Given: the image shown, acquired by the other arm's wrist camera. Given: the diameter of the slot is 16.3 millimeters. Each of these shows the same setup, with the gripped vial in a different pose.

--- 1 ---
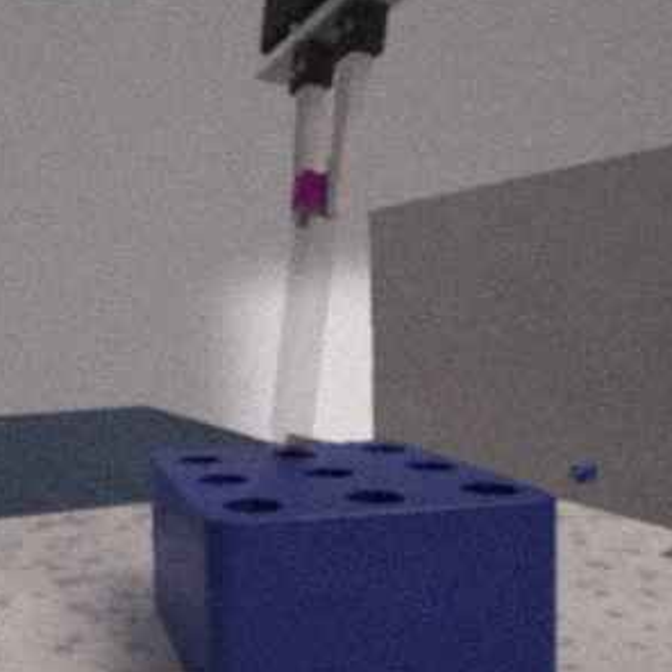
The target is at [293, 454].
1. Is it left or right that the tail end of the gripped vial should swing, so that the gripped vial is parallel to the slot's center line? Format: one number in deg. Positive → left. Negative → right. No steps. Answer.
7

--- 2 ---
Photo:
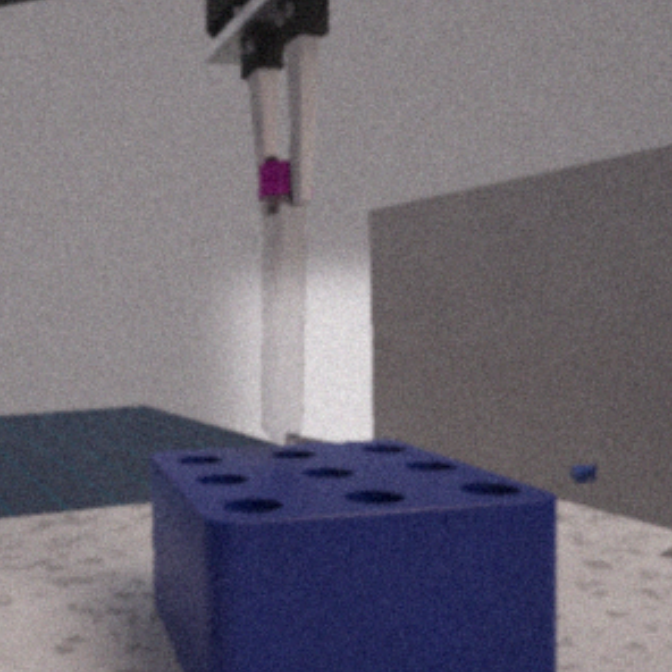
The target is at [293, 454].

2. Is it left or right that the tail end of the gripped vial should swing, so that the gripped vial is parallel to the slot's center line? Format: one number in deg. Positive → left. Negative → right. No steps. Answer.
2

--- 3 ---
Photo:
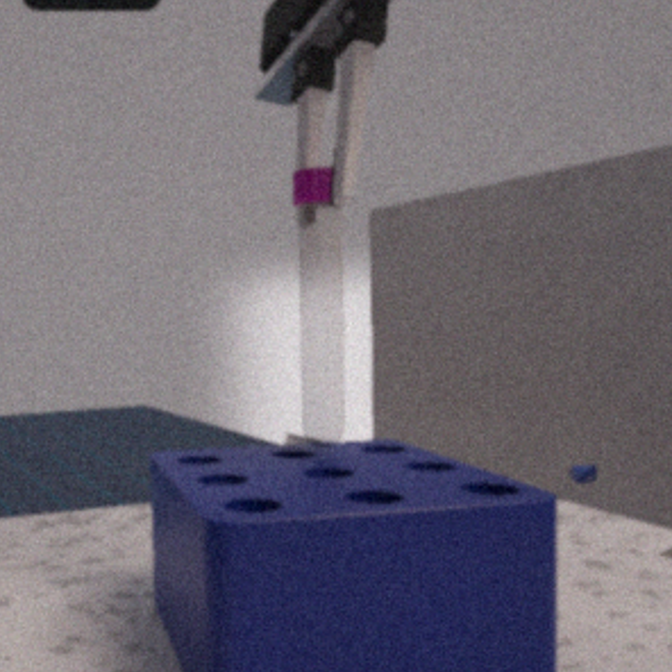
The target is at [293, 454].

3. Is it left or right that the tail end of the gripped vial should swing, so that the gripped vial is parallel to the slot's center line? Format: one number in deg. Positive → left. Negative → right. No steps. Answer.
0

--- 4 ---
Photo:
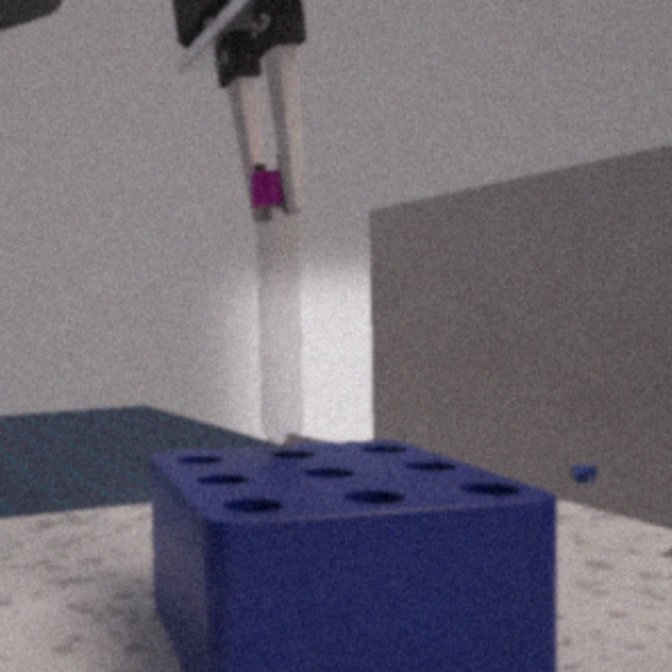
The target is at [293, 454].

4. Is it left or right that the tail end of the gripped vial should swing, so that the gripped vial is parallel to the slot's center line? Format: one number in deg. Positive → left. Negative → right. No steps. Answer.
0

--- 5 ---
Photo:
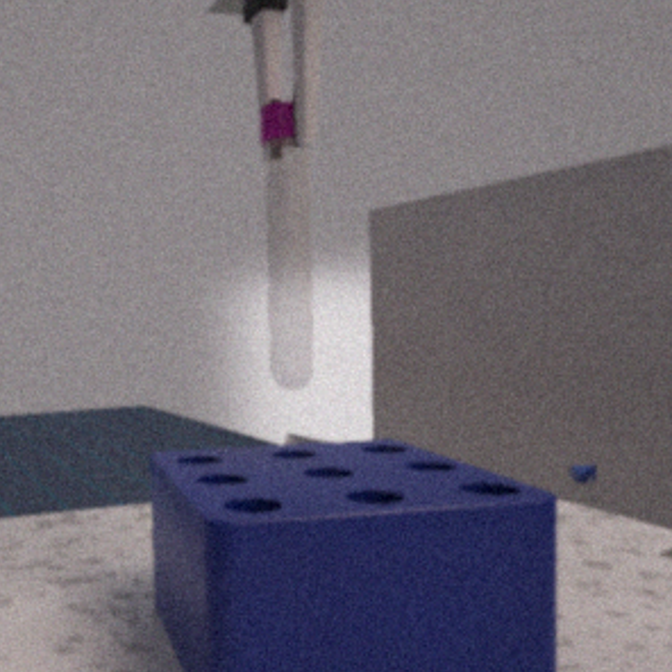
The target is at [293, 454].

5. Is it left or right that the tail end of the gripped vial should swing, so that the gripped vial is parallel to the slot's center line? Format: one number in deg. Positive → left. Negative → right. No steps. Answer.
0

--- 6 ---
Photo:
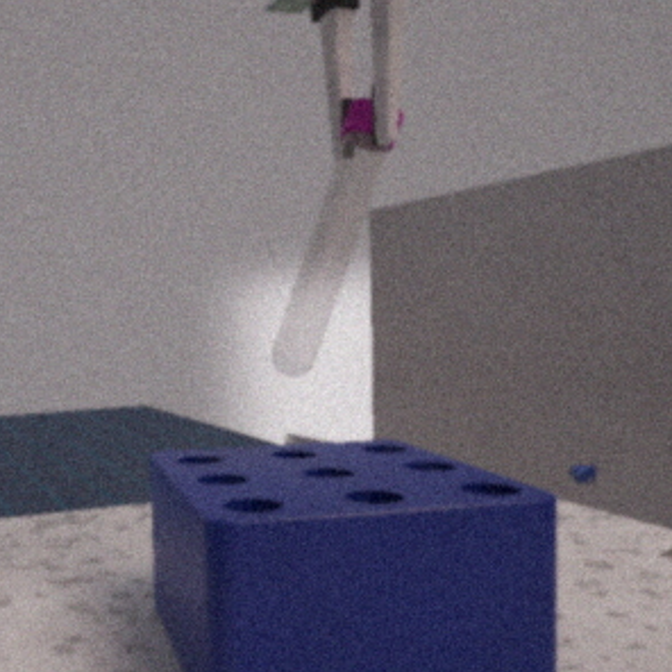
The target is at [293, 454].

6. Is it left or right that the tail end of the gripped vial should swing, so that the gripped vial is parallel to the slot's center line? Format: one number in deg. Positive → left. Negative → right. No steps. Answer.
20

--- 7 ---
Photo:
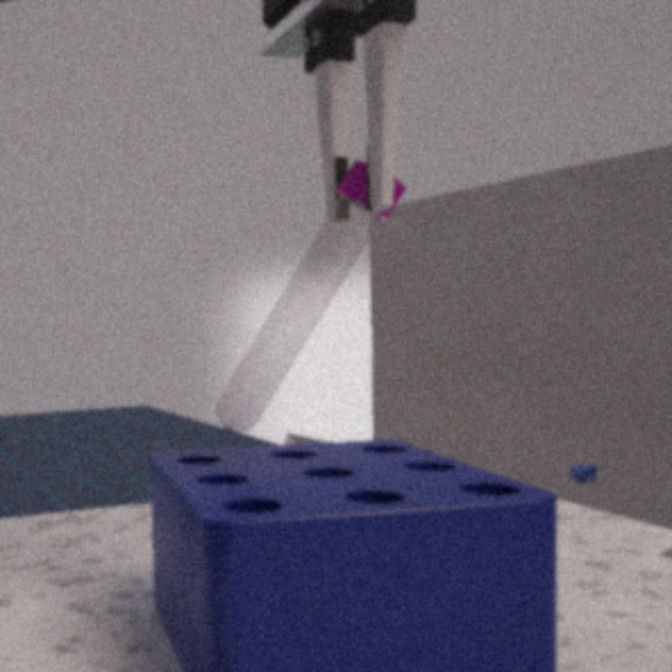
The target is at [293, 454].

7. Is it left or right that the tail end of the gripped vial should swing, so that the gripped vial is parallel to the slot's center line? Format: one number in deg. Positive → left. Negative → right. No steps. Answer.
32

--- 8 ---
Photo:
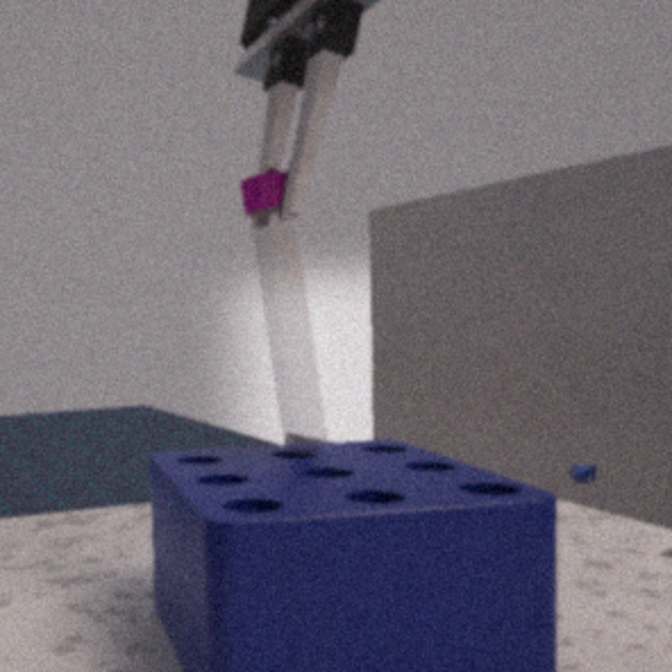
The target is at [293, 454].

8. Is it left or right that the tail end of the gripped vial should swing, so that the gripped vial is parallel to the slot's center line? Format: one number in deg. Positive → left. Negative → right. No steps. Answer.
-7
